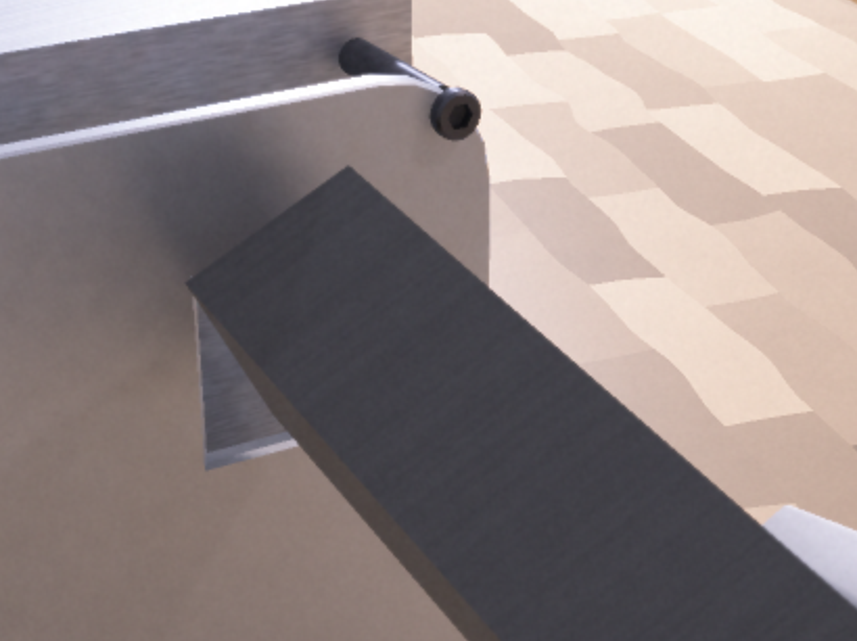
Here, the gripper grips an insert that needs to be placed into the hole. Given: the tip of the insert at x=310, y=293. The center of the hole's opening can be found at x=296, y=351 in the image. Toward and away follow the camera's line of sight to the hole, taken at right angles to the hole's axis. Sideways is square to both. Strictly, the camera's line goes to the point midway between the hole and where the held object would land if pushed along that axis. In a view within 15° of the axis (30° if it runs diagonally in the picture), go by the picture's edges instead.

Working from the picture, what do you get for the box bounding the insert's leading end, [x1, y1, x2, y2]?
[184, 164, 426, 415]

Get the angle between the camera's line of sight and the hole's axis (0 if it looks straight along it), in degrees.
36

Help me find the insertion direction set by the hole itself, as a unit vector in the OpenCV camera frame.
[-0.49, -0.38, 0.79]

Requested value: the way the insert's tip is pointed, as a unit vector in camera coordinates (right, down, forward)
[-0.46, -0.45, 0.76]

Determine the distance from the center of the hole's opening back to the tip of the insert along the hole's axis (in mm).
10.4

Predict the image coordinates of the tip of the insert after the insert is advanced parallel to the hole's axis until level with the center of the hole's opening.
x=271, y=261

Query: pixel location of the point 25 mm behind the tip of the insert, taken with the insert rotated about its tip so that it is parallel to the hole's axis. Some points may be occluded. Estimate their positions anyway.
x=417, y=378

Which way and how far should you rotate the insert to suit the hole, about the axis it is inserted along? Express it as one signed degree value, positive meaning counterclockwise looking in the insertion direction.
-27°

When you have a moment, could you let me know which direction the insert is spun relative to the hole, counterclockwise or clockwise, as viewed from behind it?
Counterclockwise

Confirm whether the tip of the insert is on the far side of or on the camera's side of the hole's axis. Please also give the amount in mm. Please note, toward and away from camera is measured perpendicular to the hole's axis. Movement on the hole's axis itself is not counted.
11.2 mm to the camera's side

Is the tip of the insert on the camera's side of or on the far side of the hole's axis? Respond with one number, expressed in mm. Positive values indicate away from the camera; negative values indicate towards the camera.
-11.2

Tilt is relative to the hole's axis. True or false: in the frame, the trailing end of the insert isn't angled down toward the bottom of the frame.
False

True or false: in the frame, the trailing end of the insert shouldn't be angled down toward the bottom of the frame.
True

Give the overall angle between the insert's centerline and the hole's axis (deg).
4
